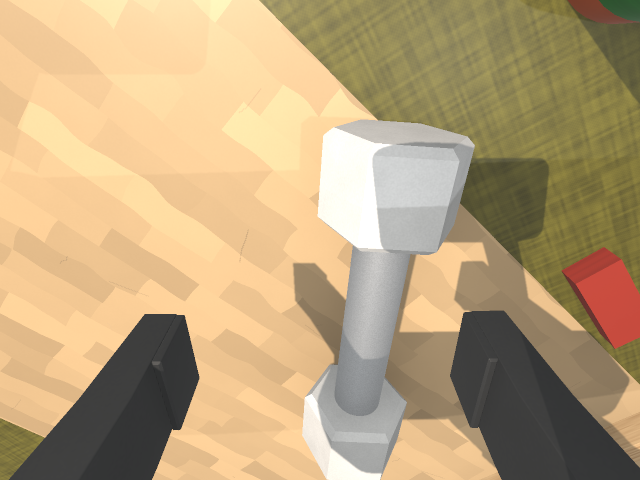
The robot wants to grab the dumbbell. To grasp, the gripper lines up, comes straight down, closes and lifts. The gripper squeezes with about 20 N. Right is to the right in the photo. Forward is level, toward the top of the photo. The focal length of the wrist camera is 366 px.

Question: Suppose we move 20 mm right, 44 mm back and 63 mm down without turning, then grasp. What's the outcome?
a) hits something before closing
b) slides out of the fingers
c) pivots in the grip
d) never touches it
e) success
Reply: e

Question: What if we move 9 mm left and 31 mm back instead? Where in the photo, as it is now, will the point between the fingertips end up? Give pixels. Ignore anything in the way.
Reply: (294, 421)

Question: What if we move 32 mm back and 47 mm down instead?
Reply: (322, 321)

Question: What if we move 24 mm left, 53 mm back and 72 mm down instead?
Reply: (274, 321)

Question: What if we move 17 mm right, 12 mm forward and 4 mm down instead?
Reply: (390, 299)

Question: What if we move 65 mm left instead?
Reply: (80, 345)

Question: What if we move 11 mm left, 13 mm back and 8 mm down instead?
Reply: (287, 359)

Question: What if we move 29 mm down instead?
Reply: (323, 284)

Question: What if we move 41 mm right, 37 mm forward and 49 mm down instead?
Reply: (444, 159)
